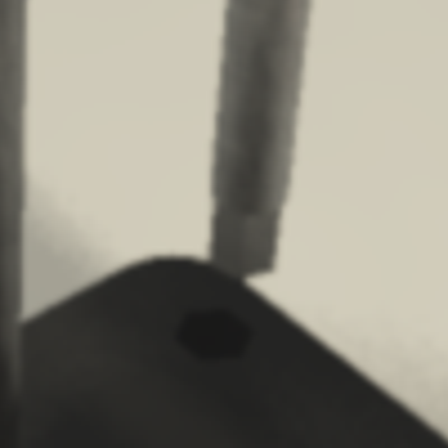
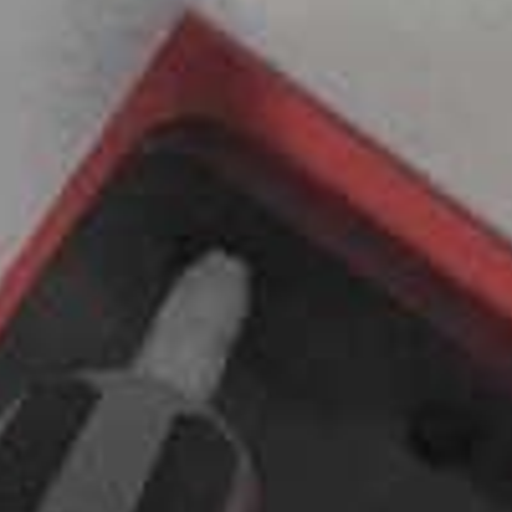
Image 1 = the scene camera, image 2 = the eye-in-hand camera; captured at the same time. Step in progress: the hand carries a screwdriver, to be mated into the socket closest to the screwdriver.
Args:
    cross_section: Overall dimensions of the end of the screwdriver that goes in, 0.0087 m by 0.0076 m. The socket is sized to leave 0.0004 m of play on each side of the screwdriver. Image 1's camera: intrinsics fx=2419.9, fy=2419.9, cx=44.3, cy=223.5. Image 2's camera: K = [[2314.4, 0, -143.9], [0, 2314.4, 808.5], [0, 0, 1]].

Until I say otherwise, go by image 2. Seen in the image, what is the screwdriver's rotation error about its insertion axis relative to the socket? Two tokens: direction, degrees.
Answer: anticlockwise 12
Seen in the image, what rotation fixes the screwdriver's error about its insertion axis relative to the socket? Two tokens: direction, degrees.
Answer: clockwise 12
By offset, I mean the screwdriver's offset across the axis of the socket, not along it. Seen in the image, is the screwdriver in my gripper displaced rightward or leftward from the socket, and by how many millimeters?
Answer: Rightward, 2 mm
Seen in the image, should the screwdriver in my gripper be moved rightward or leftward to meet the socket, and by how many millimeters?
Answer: Leftward, 2 mm
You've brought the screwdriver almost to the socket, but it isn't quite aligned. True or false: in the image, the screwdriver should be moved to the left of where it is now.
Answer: True
